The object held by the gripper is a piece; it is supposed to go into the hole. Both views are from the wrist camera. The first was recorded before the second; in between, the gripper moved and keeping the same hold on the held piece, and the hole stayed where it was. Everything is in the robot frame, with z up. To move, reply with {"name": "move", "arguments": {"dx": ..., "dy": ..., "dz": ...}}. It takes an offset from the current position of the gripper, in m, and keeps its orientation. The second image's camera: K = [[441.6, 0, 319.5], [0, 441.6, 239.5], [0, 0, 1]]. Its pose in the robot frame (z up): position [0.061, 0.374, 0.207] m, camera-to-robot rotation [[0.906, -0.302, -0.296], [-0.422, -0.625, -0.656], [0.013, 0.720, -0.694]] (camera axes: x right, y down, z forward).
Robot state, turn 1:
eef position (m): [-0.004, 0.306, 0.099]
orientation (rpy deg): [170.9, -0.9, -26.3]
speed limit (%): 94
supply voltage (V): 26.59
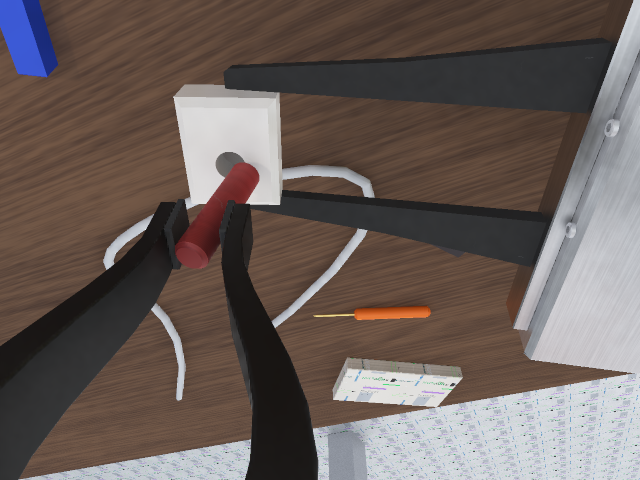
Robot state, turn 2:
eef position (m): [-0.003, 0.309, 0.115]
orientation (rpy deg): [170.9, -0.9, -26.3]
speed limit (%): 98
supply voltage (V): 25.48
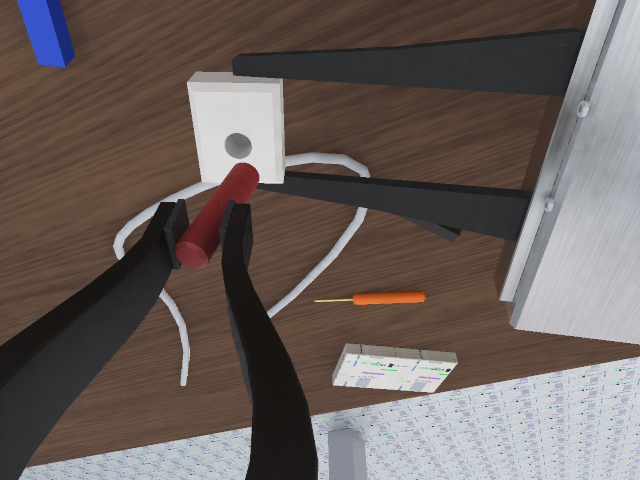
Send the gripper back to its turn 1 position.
{"name": "move", "arguments": {"dx": -0.001, "dy": -0.003, "dz": -0.016}}
